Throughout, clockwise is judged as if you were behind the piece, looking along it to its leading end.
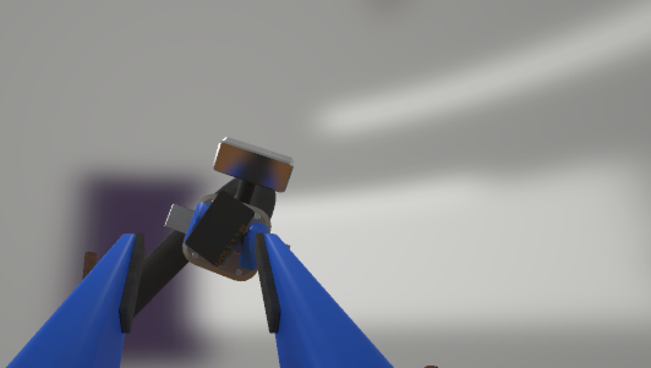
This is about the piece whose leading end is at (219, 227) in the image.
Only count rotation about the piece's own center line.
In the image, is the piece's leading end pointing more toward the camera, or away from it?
Toward
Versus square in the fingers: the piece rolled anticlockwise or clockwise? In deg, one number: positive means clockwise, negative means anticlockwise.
-15
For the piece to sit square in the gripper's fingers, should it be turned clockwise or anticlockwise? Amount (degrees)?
Clockwise, 15 degrees
